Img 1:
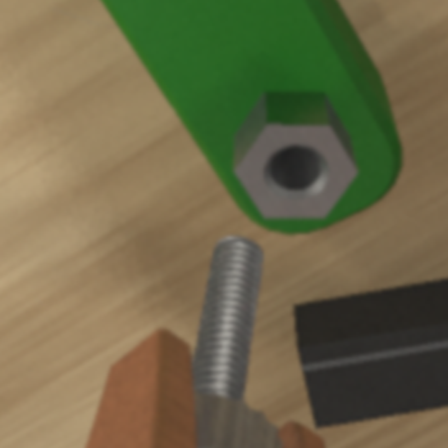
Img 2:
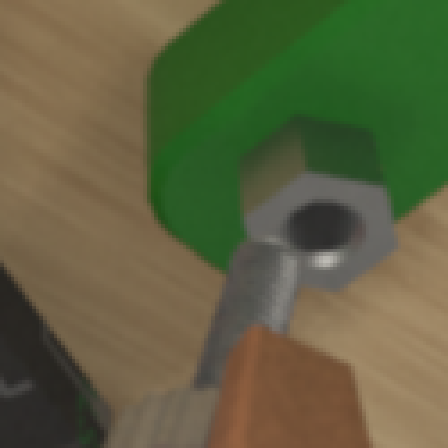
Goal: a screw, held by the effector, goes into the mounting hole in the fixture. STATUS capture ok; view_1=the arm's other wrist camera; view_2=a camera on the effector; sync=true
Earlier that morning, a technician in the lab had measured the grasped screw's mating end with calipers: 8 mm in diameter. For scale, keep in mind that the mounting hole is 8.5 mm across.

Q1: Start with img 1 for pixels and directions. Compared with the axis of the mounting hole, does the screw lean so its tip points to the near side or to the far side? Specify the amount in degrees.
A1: Near side, 13.5 deg

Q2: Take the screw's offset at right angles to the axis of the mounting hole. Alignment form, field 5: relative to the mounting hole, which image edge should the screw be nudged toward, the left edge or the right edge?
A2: Right edge

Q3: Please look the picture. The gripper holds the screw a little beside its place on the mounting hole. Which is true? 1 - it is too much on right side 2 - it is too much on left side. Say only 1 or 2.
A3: 2

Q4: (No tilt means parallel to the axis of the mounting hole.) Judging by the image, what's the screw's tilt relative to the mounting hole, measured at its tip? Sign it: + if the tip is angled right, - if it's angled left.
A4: 9.2°

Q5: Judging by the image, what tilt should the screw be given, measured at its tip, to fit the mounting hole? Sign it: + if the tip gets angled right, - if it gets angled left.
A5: -9.2°

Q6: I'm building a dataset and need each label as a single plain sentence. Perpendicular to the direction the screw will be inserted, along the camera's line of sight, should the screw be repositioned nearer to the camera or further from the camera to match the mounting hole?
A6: It should be repositioned nearer to the camera.

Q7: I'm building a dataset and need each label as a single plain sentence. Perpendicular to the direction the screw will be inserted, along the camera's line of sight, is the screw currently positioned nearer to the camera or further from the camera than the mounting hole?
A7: It is positioned further from the camera.
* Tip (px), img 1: (238, 251)
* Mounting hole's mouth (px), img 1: (296, 172)
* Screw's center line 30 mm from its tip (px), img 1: (208, 438)
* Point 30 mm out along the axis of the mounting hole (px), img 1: (310, 297)
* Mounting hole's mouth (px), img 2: (322, 233)
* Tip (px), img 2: (268, 264)
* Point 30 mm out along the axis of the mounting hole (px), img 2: (355, 437)
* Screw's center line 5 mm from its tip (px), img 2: (259, 294)
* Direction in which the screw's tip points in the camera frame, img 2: [0.20, -0.38, 0.90]
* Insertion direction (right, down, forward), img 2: [-0.07, -0.46, 0.88]
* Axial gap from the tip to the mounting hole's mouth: 12.8 mm
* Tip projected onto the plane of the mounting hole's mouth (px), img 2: (259, 186)
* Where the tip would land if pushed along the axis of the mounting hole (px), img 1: (237, 201)
